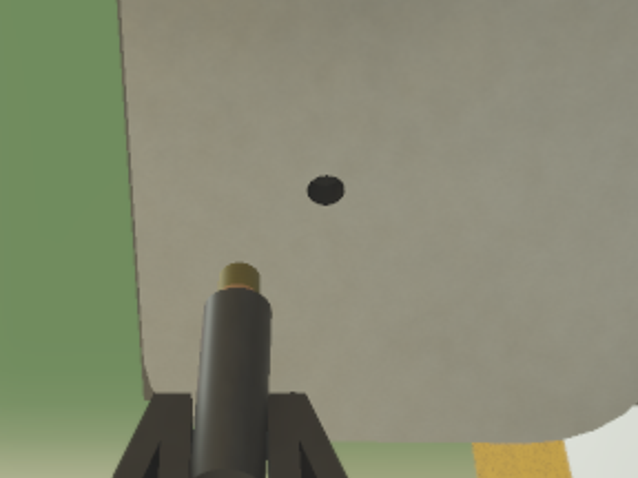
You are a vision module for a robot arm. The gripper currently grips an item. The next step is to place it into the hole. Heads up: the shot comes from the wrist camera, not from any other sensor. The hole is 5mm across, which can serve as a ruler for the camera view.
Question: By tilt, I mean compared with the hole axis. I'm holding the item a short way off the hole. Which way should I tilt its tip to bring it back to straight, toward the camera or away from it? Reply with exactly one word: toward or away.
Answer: away
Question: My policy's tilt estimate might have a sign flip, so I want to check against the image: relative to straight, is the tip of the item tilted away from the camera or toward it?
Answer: The tip is tilted toward the camera.
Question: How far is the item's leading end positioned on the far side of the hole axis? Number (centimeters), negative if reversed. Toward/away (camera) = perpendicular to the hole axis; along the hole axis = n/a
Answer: -1.1
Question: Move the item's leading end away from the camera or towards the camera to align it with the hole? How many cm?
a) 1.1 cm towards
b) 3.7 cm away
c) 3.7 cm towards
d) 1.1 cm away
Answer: d
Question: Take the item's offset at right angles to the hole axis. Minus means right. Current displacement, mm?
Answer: 10 mm
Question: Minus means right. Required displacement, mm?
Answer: -10 mm
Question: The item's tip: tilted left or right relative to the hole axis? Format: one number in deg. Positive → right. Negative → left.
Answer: +1.9
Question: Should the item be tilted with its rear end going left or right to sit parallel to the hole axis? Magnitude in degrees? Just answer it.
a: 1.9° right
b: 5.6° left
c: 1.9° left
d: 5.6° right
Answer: a
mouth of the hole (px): [325, 190]
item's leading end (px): [239, 276]
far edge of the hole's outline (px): [325, 205]
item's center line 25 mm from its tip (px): [228, 454]
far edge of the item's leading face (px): [240, 291]
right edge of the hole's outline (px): [345, 190]
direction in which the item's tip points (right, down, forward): [0.03, -0.74, 0.68]
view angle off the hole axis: 38.5°
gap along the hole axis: 2.8 cm
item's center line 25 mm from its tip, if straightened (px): [236, 448]
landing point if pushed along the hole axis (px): [242, 123]
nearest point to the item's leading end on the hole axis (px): [333, 344]
